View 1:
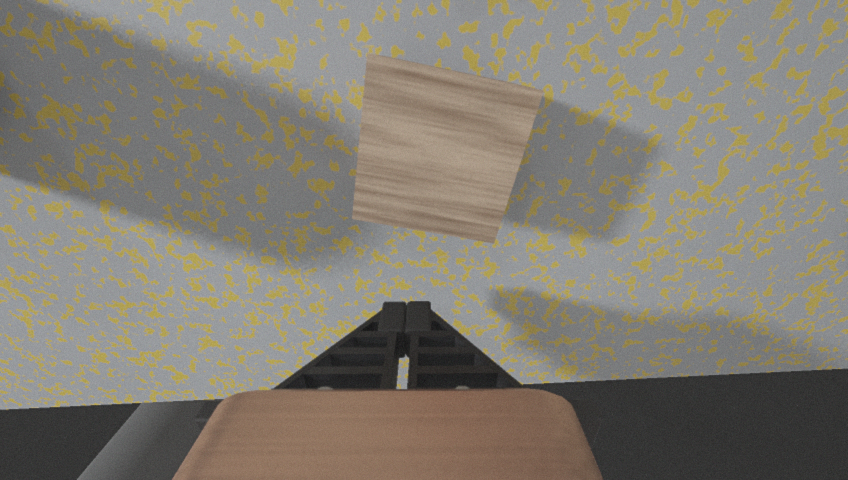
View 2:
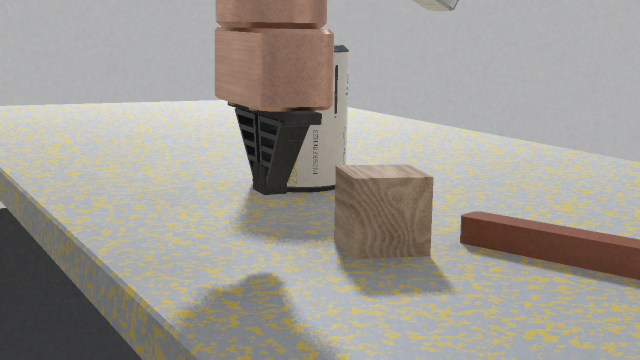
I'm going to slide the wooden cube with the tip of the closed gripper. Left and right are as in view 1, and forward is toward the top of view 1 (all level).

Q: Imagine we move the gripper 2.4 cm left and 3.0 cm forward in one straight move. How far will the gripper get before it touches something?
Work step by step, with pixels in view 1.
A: Path of the gripper's tip: (407, 314) to (337, 248)
Height above the table: 3.5 cm to 3.5 cm
Nothing is in the way.
Answer: All the way
